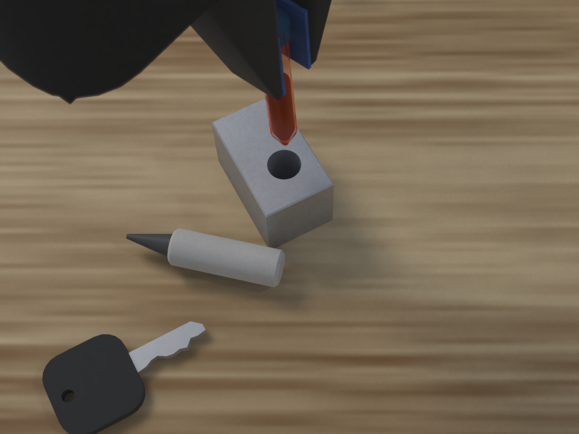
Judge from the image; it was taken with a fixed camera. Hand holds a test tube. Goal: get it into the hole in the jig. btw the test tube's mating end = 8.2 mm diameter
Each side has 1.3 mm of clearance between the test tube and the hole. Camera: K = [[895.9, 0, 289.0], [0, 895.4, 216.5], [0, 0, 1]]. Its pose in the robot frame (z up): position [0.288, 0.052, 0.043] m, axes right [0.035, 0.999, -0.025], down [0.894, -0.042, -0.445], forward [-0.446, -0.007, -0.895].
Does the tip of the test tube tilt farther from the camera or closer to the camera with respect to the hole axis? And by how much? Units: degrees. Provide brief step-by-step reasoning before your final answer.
If it were straight, the test tube would be seen about 31° from end-on
It's seen about 33° from end-on
Its rear end leans 33 - 31 = 2° farther from the camera, so its tip points closer to the camera
Answer: 2° closer
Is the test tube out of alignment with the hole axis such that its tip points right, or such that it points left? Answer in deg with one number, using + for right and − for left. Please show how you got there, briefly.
Tip at (285, 142)
20 mm back along its center line: (280, 104)
If it were straight, that would be at (283, 106)
The difference has a component of 2.7 px left
At about 3.49 px/mm, that's 2.7 / 3.49 = 0.8 mm
Its rear end leans asin(0.8 / 20) = 2° that way, so its tip points right
Answer: +2
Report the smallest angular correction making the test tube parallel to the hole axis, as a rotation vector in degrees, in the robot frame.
[-2, 2, 0]
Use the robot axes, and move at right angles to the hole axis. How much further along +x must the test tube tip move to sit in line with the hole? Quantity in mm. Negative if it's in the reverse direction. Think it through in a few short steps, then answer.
Move right ≈ -0.8 mm, along [-0.02, 1.00, 0.00]
Move farther from the camera ≈ -0.1 mm, along [-1.00, -0.02, 0.00]
x: -0.8 × -0.02 + -0.1 × -1.0 = 0.1 mm
Answer: +0.1
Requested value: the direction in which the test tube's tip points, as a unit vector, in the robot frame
[0.04, 0.04, -1.00]
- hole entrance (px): (284, 164)
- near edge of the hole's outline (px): (284, 179)
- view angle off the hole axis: 30°
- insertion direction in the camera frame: [0.02, 0.45, 0.90]
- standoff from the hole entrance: 13.0 mm
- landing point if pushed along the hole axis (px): (286, 163)
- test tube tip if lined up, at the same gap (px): (282, 143)
